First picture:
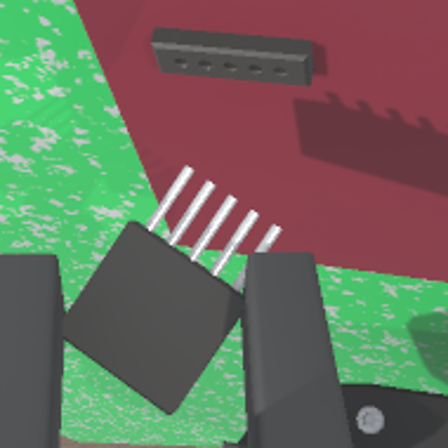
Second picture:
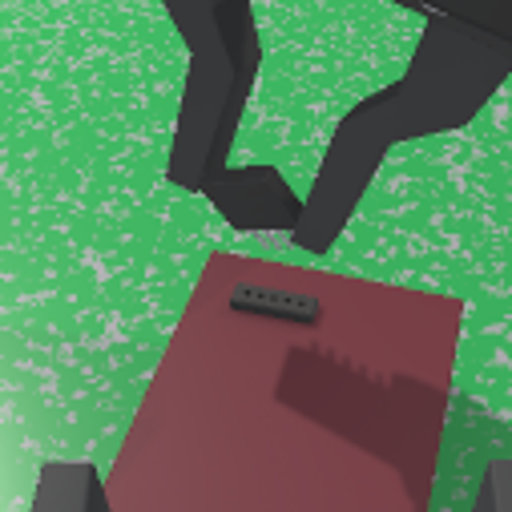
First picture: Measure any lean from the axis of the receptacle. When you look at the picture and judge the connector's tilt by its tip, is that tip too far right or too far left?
The tip is too far right.

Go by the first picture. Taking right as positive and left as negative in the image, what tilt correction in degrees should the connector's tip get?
-22.0°

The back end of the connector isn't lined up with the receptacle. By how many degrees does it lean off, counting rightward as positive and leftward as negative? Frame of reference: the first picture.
-22.0°

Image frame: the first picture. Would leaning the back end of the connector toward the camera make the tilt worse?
No

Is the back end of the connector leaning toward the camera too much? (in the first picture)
No

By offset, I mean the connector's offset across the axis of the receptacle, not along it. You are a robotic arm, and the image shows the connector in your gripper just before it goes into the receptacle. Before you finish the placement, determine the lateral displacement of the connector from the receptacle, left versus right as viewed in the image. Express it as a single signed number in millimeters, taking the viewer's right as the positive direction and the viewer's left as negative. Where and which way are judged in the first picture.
+3.0 mm
